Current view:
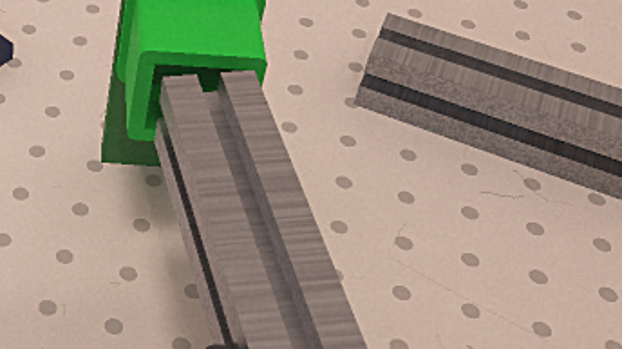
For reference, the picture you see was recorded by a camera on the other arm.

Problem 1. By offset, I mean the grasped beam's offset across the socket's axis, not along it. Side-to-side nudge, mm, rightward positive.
-1.6 mm

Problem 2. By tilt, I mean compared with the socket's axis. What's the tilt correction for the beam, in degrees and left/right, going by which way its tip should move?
9° right

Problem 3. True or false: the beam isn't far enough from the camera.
True

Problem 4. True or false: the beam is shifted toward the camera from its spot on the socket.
True

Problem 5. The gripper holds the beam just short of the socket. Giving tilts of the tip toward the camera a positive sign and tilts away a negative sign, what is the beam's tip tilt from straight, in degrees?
+2°
